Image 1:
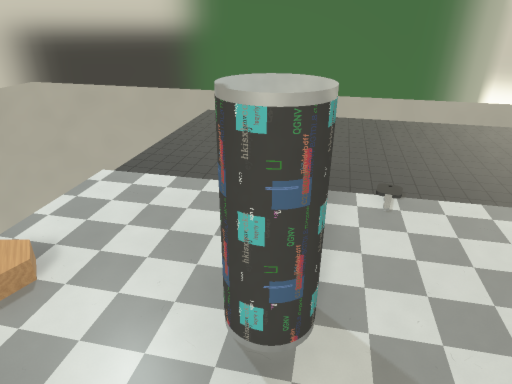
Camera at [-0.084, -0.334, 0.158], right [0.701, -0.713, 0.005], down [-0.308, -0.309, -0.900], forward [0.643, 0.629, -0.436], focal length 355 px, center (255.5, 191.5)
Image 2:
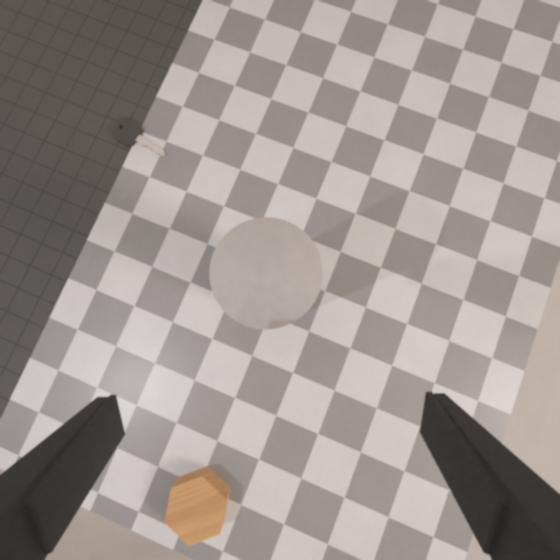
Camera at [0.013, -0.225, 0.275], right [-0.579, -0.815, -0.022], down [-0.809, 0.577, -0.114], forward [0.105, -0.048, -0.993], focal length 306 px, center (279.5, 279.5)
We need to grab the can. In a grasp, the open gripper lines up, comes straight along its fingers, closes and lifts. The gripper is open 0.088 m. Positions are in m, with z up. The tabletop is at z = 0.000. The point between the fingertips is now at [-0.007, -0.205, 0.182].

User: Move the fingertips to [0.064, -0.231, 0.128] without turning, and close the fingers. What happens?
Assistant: It slips out as the fingers close.

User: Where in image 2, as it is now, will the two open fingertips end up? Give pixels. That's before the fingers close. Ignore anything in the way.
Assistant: [149, 226] and [326, 222]

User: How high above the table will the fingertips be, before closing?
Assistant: 0.128 m

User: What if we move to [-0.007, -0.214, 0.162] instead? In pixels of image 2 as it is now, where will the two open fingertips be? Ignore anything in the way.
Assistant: [171, 381] and [416, 379]

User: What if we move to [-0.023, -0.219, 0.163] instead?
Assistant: [208, 411] and [460, 409]

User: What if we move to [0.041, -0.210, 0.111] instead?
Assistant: [154, 291] and [316, 288]
